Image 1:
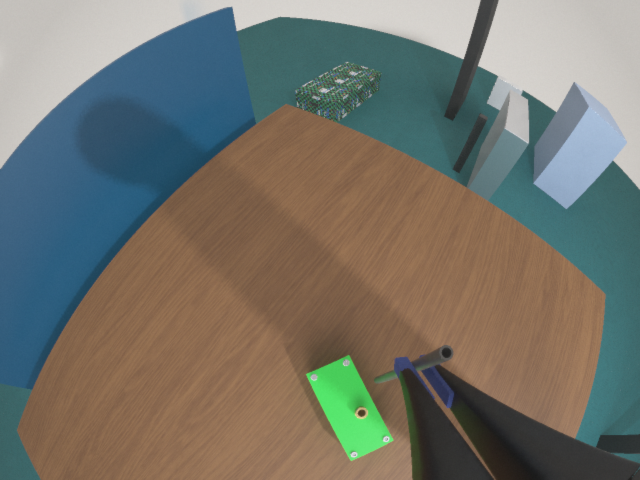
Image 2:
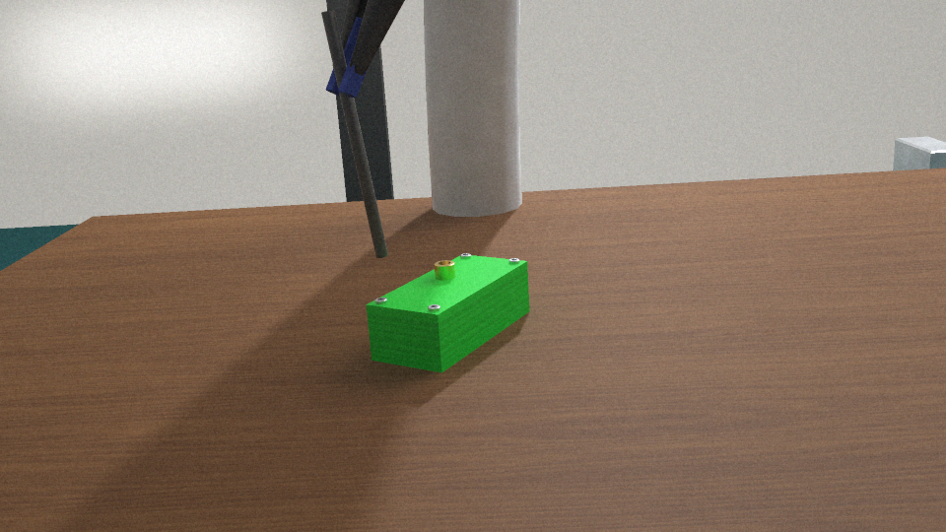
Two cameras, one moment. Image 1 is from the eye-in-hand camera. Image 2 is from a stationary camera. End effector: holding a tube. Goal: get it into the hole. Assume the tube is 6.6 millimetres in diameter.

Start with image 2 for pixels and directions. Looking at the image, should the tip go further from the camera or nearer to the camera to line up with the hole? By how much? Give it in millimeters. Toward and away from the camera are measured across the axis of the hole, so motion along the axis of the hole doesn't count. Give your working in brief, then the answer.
Image 2: tip at (382, 255), hole at (444, 263)
Image 1: tip at (377, 380), hole at (361, 413)
Let g be the gap along the axis, d the offset away from image 2's camera, and s the offset to the right in image 2
s ≈ -33.1 mm
In image 2 it looks 6.1 mm out along the axis: 0.96 g + 0.28 d + 0.01 s = 6.1
In image 1 it looks -15.5 mm out along the axis: 0.23 g + 0.88 d + 0.41 s = -15.5
Solving: g = 7.9 mm, d = -4.3 mm
So: 4.3 mm further
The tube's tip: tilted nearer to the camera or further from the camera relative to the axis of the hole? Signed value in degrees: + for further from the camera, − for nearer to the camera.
+2
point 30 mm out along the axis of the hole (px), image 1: (367, 419)
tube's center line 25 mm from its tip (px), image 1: (384, 377)
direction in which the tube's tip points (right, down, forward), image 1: [-0.03, 0.59, 0.81]
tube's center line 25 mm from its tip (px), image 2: (372, 211)
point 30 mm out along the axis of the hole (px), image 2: (440, 209)
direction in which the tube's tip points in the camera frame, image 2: [0.18, 0.93, 0.33]
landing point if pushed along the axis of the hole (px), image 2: (383, 270)
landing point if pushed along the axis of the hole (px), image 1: (376, 379)
